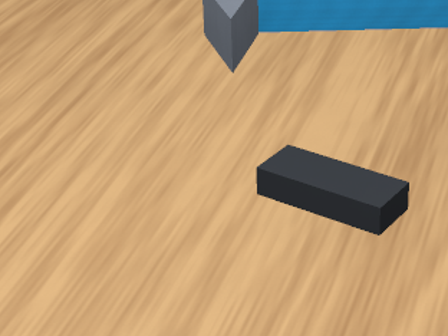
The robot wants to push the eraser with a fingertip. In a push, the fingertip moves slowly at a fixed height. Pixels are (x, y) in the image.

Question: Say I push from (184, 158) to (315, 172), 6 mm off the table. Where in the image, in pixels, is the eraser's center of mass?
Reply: (331, 188)

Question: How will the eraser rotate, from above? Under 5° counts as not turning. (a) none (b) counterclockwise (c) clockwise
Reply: c
